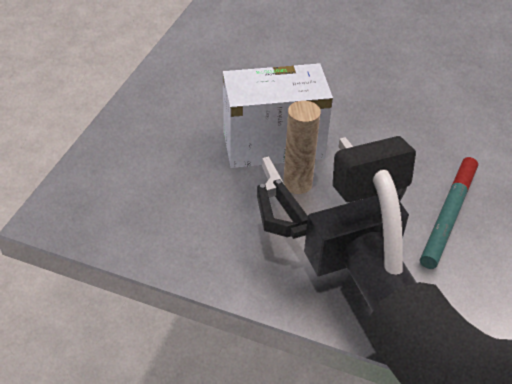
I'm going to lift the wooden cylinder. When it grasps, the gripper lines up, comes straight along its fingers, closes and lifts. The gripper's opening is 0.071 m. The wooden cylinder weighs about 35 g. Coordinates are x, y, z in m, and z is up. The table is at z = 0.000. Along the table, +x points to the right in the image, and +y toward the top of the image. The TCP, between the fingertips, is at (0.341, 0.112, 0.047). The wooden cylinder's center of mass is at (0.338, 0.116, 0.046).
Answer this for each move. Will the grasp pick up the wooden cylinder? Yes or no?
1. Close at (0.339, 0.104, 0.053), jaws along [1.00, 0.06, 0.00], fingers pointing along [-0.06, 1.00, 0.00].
No
